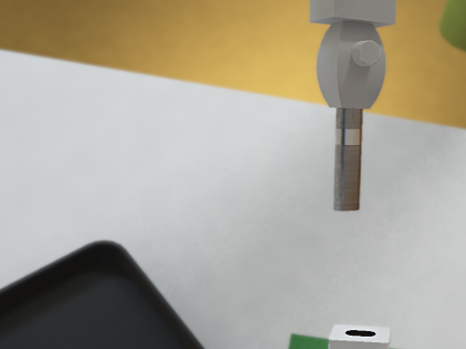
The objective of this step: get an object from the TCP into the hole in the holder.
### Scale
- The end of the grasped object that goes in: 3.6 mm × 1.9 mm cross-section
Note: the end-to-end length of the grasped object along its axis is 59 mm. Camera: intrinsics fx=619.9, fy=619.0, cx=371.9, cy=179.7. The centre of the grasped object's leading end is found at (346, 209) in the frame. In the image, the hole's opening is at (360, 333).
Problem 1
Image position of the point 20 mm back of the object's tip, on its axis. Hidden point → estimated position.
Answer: (351, 51)

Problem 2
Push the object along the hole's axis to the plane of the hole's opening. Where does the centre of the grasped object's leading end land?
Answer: (343, 321)

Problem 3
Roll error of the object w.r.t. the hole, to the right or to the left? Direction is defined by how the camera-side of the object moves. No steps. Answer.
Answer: Right

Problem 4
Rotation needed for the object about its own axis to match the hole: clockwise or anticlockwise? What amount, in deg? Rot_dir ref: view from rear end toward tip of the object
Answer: Clockwise, 35°

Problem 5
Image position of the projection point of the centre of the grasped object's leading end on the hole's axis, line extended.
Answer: (364, 215)

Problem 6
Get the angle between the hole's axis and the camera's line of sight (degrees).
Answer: 70°

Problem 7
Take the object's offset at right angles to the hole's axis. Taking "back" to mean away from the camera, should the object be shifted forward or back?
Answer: forward

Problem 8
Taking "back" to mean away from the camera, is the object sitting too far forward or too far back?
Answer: too far back

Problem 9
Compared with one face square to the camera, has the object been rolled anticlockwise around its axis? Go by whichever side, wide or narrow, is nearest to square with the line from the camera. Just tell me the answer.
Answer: Yes
